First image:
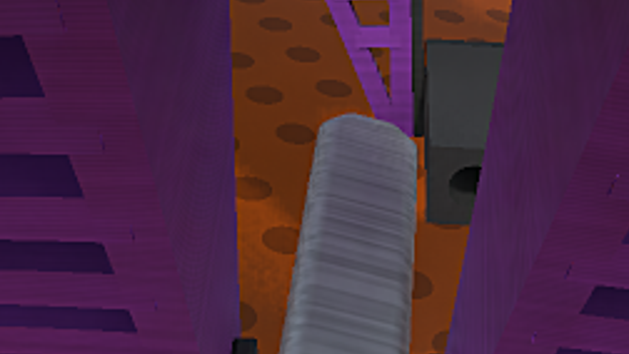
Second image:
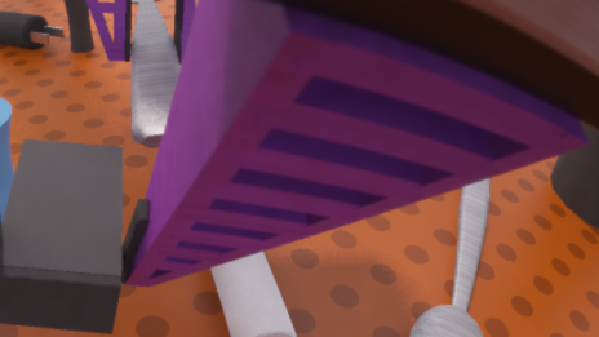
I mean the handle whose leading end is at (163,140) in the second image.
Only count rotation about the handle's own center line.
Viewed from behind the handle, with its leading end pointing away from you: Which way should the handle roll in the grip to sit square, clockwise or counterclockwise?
Counterclockwise
